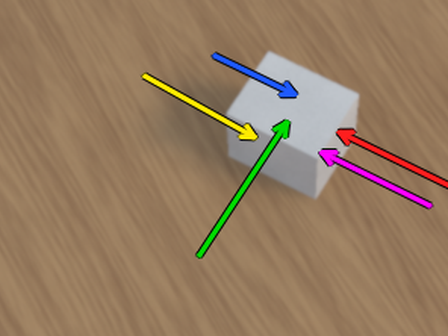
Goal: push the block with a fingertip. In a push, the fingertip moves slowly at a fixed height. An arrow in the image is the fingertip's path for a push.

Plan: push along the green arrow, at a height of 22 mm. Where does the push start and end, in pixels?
From (199, 255) to (286, 122)

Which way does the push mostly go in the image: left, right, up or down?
up

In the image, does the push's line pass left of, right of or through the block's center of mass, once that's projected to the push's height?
Through it

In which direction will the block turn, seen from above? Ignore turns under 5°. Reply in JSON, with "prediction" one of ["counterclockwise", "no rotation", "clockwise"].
{"prediction": "no rotation"}
